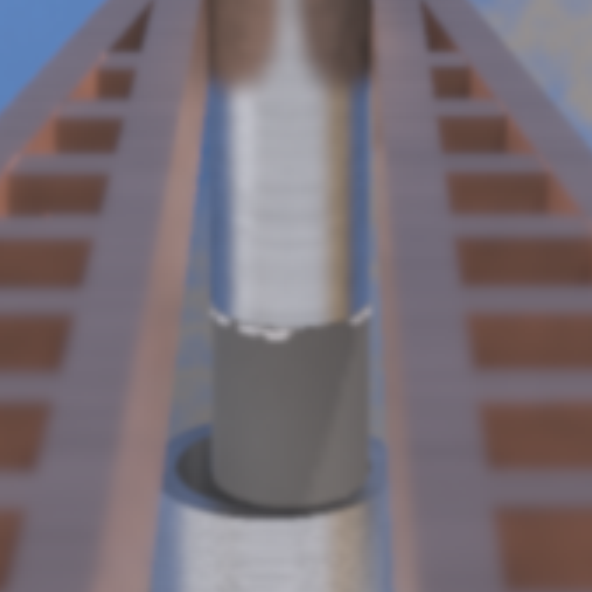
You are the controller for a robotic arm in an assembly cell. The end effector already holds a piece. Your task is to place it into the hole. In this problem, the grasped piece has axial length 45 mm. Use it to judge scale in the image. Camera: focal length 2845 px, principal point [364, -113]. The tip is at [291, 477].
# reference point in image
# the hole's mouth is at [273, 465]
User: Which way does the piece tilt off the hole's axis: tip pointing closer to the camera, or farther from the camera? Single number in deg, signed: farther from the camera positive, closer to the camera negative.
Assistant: 0

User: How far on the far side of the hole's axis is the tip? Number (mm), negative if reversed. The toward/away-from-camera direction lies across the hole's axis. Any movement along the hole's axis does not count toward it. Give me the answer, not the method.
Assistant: -2.3

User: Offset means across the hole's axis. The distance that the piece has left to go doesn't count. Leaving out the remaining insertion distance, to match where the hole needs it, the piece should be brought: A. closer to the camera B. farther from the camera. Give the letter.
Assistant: B

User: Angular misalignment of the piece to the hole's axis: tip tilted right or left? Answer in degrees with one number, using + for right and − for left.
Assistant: 0

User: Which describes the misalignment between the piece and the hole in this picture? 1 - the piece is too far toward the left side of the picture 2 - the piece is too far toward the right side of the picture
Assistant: 2

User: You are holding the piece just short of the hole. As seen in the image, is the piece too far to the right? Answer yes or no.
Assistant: Yes

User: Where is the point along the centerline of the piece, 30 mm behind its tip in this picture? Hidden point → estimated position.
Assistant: [289, 48]

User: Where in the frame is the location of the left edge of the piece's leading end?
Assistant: [216, 478]

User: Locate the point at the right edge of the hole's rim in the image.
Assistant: [371, 464]

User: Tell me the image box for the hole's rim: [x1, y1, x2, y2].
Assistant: [175, 424, 370, 508]

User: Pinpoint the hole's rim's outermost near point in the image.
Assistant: [273, 508]

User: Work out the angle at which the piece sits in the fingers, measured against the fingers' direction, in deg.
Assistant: 90°

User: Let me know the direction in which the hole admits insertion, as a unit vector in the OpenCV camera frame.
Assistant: [0.00, 0.97, 0.23]

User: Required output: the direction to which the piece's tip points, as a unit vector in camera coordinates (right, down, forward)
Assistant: [0.00, 0.97, 0.23]

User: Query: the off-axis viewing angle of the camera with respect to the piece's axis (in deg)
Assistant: 65°

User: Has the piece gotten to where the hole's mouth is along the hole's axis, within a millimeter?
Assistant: yes

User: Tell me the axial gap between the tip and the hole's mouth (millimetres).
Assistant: 0.2 mm

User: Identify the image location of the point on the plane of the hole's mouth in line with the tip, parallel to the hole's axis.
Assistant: [291, 479]

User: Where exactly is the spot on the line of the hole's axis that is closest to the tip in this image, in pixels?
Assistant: [273, 463]
